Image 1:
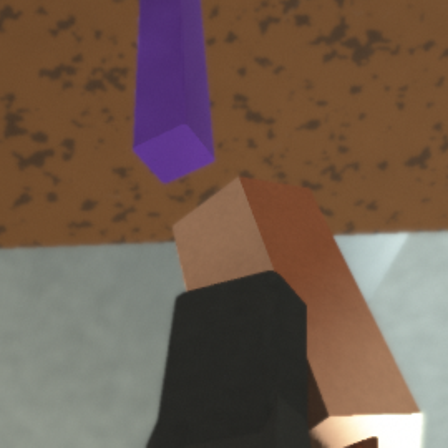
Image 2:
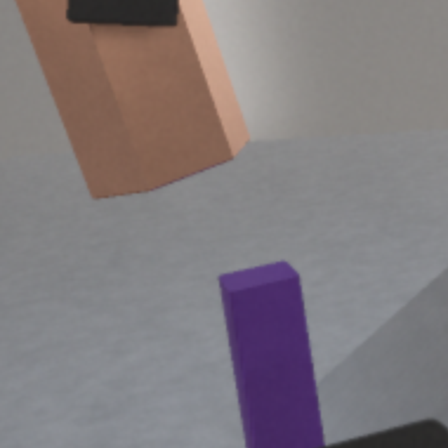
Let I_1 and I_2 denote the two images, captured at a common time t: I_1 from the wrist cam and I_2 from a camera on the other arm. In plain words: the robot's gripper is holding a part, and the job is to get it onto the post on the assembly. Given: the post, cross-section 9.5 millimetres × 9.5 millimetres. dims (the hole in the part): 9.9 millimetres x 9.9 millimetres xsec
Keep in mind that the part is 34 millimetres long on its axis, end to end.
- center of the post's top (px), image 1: (174, 154)
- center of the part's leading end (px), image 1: (245, 233)
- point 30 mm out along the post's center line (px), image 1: (178, 329)
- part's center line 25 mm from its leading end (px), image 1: (303, 395)
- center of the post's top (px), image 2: (258, 275)
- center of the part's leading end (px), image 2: (174, 168)
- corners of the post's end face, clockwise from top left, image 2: (217, 275), (284, 260), (300, 275), (229, 292)
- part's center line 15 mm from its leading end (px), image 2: (136, 63)
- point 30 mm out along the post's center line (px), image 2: (223, 56)
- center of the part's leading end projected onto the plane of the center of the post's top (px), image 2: (193, 279)
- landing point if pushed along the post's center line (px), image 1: (235, 155)
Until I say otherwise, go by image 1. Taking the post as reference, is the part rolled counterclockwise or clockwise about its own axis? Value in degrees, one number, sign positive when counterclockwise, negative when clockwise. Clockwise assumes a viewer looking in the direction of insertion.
-22.8
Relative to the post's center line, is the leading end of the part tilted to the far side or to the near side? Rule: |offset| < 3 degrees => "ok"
far side
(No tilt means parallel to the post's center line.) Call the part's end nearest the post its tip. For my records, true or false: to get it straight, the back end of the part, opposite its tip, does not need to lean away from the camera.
False
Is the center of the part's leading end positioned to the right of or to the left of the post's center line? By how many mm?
right, 9.5 mm
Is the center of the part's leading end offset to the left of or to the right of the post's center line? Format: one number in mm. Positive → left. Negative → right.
-9.5
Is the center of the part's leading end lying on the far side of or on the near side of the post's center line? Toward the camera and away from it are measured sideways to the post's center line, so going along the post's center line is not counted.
far side
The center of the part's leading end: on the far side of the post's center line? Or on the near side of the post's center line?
far side
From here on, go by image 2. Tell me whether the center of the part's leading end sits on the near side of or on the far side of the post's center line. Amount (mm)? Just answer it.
far side, 4.5 mm
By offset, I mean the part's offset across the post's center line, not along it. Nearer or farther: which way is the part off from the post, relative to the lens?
Farther
